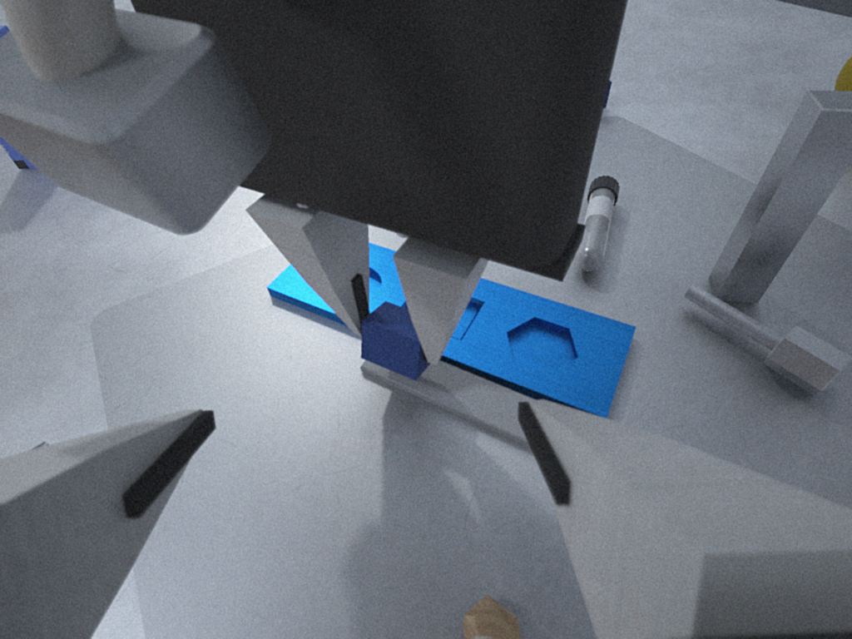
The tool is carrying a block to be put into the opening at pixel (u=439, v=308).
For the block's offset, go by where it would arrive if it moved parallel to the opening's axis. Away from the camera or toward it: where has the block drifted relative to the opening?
Toward it
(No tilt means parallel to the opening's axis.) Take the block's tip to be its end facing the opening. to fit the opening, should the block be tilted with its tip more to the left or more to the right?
right
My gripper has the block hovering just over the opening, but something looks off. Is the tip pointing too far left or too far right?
Too far left.
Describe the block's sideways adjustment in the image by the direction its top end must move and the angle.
Left, 10°
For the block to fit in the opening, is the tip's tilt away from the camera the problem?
No
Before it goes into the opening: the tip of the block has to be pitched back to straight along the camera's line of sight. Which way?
Away from the lens
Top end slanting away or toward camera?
away
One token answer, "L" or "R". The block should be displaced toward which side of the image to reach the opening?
R
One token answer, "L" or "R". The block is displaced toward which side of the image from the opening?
L
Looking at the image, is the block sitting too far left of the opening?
Yes
